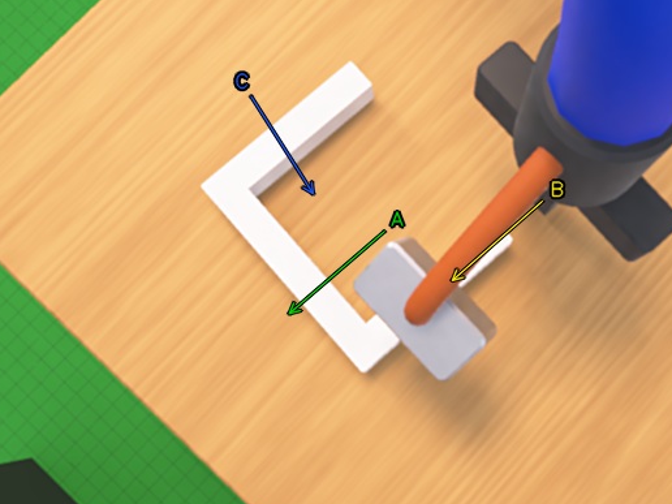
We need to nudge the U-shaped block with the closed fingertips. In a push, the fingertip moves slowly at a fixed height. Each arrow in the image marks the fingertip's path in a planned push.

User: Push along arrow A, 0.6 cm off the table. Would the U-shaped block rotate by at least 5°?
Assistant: Yes.
